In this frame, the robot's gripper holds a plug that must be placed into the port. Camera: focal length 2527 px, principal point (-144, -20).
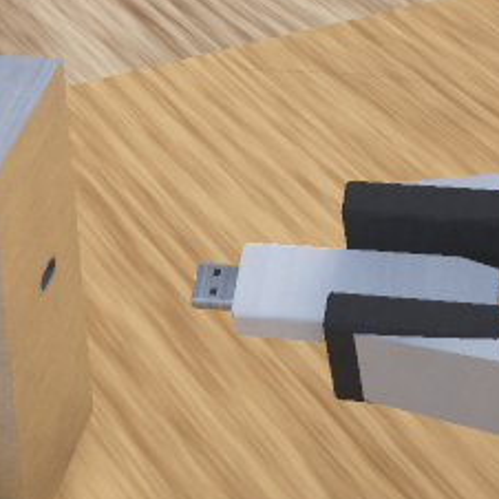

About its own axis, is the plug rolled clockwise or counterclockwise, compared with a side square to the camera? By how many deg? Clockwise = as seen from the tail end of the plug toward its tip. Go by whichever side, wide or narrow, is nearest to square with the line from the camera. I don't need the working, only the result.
Clockwise, 34.2°

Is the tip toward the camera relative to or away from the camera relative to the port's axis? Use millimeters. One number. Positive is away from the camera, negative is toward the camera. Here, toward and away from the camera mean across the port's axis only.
0.0

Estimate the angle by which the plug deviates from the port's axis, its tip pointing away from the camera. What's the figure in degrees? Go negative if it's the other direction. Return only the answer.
0.0

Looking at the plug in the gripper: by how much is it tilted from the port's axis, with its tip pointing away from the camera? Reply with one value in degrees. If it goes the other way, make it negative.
0.0

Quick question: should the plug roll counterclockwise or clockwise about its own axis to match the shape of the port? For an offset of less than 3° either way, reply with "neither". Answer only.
Clockwise

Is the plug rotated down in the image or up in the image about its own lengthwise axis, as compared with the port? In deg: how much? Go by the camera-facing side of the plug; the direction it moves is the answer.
Down, 24.6°

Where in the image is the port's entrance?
(47, 274)

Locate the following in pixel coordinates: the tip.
(195, 285)

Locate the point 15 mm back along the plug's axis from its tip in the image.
(290, 292)

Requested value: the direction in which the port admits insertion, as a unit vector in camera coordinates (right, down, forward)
[-0.94, -0.03, 0.34]

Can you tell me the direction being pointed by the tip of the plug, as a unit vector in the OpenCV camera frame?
[-0.94, -0.03, 0.34]

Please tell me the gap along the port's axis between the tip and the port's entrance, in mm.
24.0 mm

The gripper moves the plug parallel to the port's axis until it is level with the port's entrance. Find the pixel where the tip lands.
(47, 274)

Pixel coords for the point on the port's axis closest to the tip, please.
(195, 285)

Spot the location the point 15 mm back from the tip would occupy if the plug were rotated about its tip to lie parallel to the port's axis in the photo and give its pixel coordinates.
(290, 292)

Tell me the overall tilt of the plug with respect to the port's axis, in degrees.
0.0°
